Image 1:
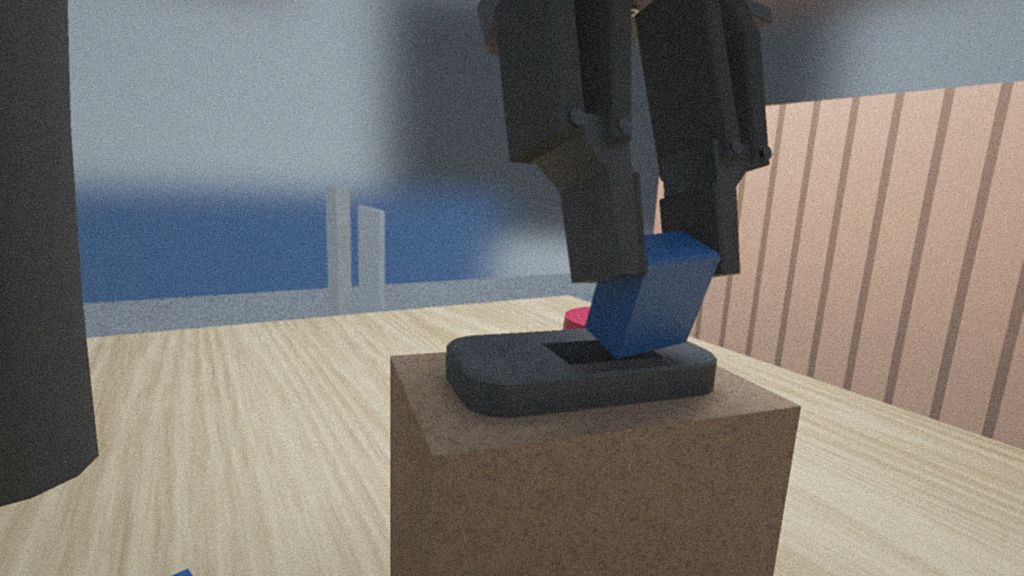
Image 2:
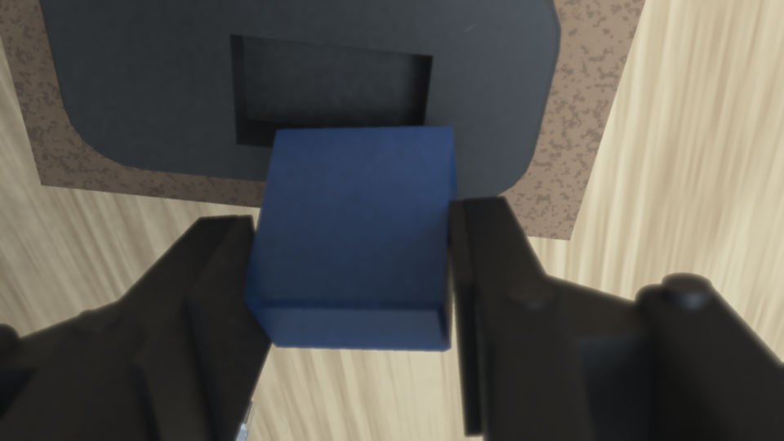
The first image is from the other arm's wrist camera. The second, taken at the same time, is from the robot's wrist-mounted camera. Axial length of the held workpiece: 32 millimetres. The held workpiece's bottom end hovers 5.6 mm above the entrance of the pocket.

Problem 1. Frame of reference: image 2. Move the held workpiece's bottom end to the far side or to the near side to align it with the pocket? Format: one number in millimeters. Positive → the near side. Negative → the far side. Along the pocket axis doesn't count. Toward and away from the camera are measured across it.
5.0
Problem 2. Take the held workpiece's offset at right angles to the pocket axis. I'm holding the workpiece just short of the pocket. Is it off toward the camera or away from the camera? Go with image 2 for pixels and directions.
It's off away from the camera.
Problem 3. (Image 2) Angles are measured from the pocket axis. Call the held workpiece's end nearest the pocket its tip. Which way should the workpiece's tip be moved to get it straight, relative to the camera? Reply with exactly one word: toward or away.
away
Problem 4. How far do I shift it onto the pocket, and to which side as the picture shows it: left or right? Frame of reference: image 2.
8.7 mm to the left
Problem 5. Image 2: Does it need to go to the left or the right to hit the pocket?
left
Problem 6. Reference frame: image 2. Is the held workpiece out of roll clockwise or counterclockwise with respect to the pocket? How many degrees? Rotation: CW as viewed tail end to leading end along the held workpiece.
Counterclockwise, 11°
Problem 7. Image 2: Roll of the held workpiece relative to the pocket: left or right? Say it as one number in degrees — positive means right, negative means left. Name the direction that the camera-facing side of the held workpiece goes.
-11
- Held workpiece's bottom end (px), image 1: (634, 337)
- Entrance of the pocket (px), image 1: (601, 350)
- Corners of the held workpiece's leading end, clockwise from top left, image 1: (587, 330), (650, 318), (681, 343), (616, 358)
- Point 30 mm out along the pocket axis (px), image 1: (609, 257)
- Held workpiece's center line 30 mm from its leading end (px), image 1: (663, 252)
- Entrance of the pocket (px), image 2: (329, 102)
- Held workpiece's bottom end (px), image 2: (371, 154)
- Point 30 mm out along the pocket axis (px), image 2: (301, 209)
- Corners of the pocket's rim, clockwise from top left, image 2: (229, 34), (433, 55), (419, 163), (236, 144)
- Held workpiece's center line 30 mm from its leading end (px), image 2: (352, 315)
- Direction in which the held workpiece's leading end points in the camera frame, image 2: [0.08, -0.85, 0.52]
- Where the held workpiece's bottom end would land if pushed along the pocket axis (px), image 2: (373, 137)
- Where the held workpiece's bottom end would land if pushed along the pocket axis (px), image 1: (633, 354)
